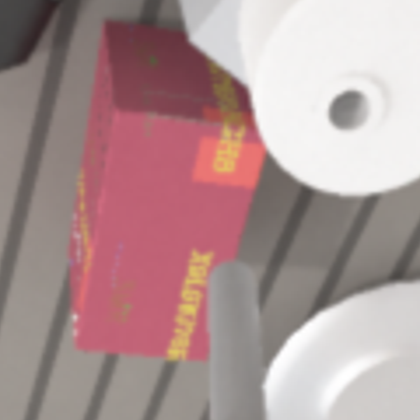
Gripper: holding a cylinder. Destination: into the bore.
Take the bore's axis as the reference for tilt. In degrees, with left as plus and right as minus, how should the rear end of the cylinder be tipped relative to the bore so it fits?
-2°

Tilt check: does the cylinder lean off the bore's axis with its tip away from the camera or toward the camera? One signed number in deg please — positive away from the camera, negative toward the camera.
4

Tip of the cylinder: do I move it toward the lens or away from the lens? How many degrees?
Toward the lens, 4°

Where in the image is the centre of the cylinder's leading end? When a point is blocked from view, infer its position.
(231, 280)

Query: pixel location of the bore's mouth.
(349, 111)

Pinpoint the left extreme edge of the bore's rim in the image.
(327, 117)

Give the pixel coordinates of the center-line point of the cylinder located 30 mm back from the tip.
(237, 385)

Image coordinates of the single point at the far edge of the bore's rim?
(353, 130)

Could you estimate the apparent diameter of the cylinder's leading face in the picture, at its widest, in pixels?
43 px

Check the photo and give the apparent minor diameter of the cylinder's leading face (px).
37 px

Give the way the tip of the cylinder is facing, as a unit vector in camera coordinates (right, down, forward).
[0.01, -0.65, 0.76]

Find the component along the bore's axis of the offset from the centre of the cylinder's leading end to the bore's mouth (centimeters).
4.78 cm

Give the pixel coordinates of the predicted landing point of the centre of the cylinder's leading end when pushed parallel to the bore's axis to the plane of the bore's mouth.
(212, 145)
